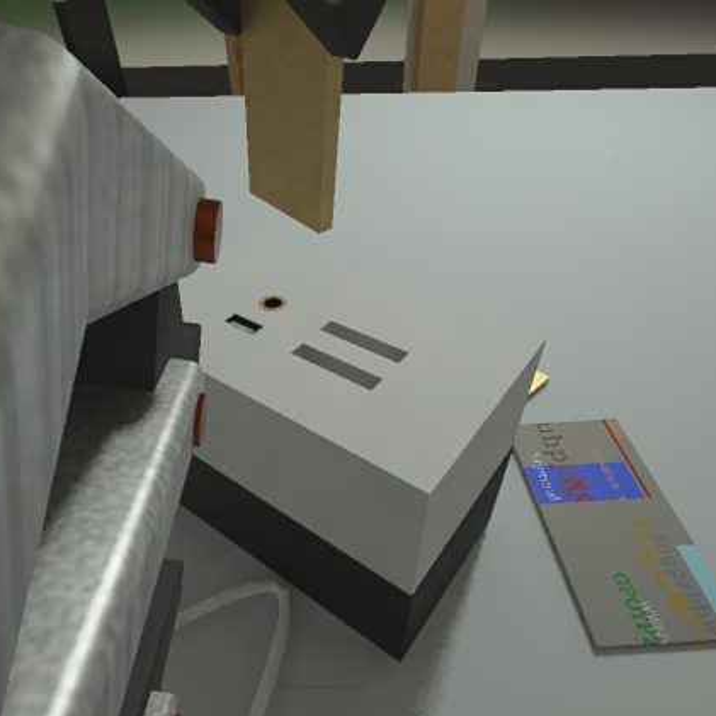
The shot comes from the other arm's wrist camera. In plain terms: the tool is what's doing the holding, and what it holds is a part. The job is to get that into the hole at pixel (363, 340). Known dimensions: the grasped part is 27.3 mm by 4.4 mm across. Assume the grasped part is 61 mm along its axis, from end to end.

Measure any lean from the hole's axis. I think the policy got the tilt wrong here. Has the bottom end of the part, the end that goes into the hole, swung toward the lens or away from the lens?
away

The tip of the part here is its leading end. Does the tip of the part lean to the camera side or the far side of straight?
It leans to the far side, by 3°.

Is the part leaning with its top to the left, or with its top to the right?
Top to the right

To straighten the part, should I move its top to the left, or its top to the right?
Top to the left

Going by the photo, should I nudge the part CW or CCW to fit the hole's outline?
Nudge it 10° CCW.

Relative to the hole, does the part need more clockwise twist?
No.

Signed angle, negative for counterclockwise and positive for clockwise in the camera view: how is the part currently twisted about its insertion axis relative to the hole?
10°

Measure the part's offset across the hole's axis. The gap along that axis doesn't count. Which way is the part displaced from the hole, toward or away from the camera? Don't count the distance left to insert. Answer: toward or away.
away

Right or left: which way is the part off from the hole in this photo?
It's off to the left.
